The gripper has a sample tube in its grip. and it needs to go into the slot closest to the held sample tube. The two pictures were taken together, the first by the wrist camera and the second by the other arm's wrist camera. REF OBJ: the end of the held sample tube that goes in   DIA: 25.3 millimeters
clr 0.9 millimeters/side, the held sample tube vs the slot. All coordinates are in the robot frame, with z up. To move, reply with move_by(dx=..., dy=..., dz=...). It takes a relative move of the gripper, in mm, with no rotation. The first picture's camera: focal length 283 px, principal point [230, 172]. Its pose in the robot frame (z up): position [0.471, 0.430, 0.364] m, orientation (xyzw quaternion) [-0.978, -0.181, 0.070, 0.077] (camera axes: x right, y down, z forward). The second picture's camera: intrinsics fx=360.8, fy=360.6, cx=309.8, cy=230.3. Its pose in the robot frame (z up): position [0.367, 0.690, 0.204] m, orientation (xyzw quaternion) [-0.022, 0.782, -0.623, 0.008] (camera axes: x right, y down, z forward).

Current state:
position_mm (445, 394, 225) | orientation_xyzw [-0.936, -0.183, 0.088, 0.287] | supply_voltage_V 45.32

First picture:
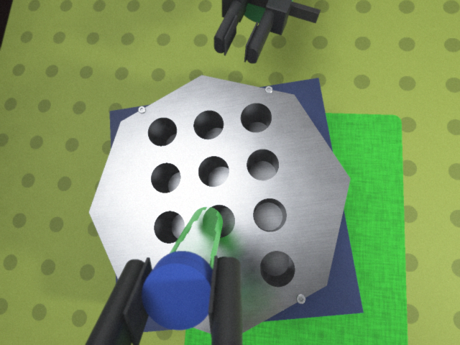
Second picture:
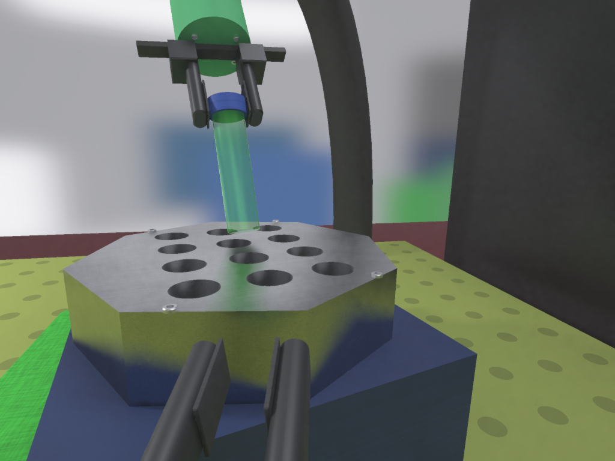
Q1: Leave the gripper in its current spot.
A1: move_by(dx=0, dy=0, dz=0)
